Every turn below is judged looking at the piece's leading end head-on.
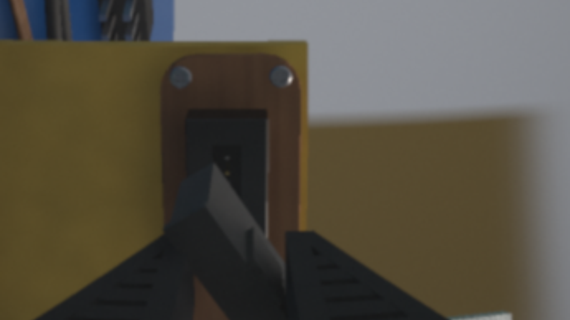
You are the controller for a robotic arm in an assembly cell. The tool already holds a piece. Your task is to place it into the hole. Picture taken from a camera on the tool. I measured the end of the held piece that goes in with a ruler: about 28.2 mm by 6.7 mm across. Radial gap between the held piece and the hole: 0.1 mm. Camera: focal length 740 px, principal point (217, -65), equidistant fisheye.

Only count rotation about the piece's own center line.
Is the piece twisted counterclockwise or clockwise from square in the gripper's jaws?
clockwise
